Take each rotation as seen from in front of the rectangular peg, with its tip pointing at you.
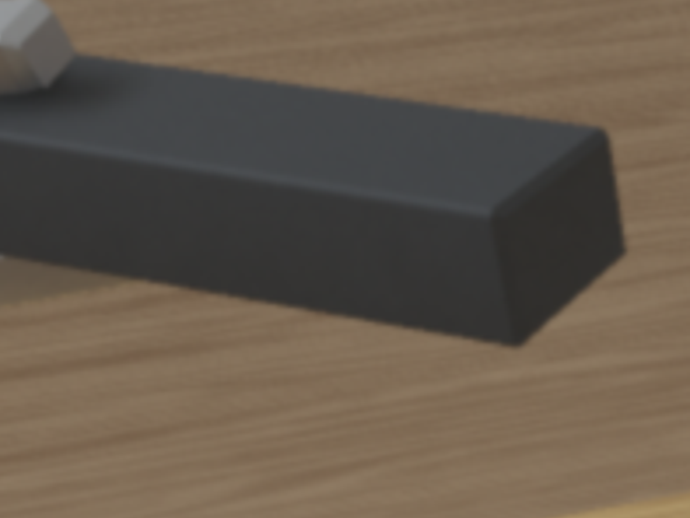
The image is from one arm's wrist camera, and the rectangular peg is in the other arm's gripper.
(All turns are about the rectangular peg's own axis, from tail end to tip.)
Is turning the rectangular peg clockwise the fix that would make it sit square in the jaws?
No
